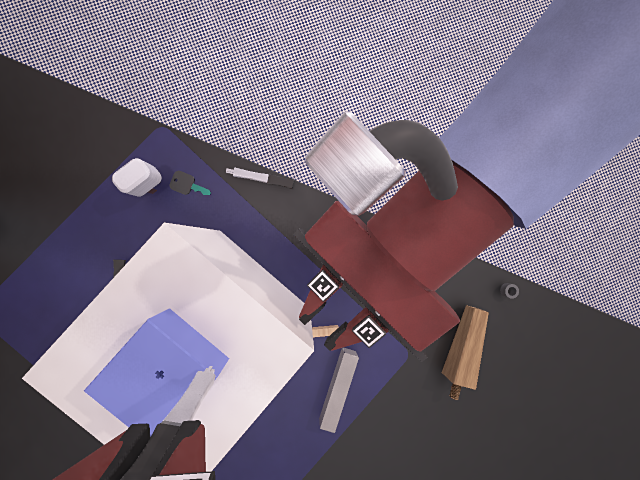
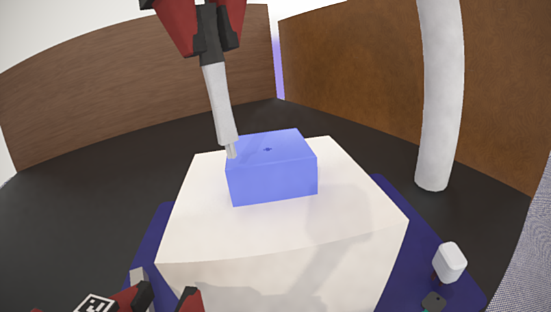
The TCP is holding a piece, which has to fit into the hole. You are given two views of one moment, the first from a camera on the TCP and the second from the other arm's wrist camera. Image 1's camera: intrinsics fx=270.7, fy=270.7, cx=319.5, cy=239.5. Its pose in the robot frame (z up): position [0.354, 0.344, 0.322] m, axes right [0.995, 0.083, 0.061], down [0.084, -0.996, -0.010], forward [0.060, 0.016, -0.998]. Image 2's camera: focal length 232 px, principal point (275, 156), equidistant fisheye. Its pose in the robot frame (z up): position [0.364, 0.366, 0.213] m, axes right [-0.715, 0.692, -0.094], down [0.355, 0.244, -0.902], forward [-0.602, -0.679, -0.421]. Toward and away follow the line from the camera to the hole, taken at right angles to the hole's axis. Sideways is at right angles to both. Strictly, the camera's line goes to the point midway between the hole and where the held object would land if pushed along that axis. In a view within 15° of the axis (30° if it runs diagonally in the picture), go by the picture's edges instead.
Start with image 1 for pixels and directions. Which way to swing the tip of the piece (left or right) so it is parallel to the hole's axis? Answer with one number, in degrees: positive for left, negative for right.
-2
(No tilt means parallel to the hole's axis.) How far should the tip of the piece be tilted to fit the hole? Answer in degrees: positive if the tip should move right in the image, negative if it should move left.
+2°
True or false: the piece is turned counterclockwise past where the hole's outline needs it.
True
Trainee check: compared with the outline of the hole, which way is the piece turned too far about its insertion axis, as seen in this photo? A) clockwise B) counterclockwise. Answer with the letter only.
B
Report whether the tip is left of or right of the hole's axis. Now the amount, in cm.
right, 2.0 cm
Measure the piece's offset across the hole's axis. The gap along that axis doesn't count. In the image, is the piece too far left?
No
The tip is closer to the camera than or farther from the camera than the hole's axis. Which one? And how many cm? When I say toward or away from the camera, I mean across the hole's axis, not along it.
closer, 2.7 cm
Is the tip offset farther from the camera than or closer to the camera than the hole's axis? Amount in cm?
closer, 2.7 cm
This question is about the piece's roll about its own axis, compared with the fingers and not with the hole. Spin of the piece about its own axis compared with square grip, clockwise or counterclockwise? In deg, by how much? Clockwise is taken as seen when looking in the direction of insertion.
Unclear from this view: probably between 24° clockwise and 5° counterclockwise. I'd look again from closer, or from another side.
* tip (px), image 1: (210, 370)
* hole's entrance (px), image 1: (159, 374)
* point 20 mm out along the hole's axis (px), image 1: (139, 393)
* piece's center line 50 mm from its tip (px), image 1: (171, 432)
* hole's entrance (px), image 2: (267, 149)
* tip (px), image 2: (232, 157)
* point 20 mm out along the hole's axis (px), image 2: (264, 119)
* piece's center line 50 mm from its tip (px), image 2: (212, 61)
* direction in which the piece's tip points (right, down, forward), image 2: [0.13, 0.89, 0.44]
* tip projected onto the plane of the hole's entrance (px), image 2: (235, 173)
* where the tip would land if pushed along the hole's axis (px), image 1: (215, 362)
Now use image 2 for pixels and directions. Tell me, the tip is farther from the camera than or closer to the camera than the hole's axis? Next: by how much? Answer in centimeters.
closer, 2.6 cm
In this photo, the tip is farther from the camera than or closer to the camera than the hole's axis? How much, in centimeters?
closer, 2.6 cm
